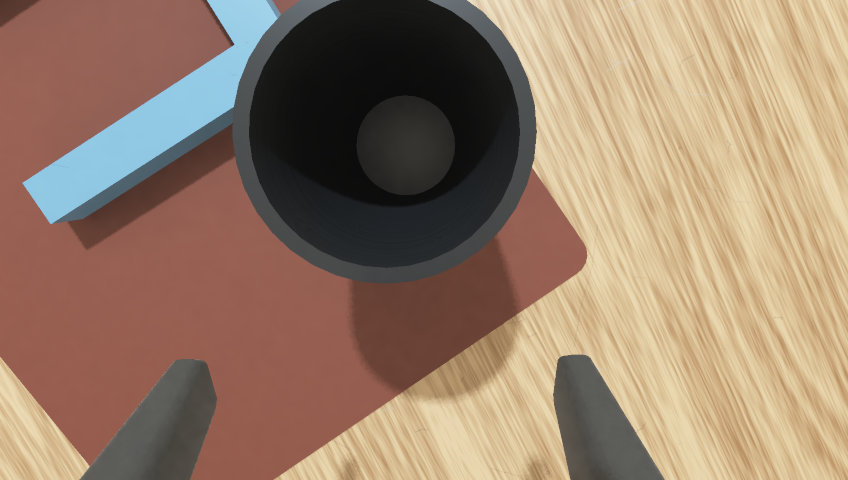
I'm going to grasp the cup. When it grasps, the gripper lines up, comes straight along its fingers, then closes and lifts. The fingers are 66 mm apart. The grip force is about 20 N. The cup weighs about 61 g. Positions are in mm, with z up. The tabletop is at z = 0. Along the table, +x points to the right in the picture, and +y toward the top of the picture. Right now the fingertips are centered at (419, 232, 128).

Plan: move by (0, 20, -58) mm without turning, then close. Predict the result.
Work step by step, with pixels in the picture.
Open fingertips: (283, 241) and (516, 238)
Their height above the table: 69 mm
Way in: clear.
The fingers overlap it by 20 mm from their tips.
They meet a corner or a slope.
That's too steep for friction to hold.
Answer: It slips out as the fingers close.
